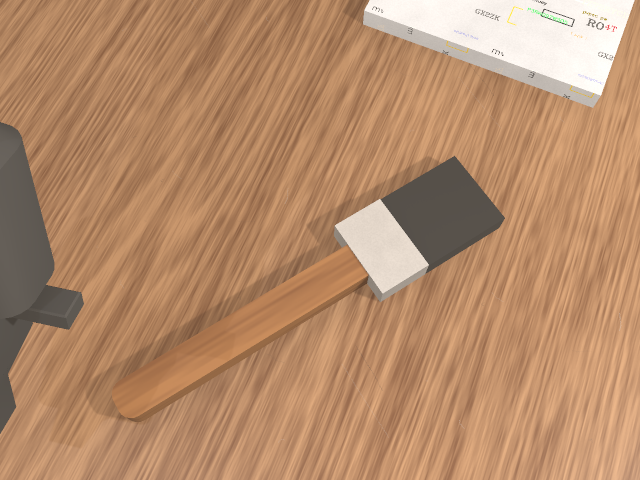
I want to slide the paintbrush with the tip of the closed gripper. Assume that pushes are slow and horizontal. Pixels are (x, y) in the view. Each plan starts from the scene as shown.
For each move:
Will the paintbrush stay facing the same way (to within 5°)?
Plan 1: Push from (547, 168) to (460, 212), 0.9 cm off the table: Yes
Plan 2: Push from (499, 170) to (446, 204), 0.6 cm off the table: Yes
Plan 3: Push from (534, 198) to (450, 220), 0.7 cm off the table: Yes
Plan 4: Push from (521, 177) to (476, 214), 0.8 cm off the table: Yes
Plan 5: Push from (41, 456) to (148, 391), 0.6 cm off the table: Yes
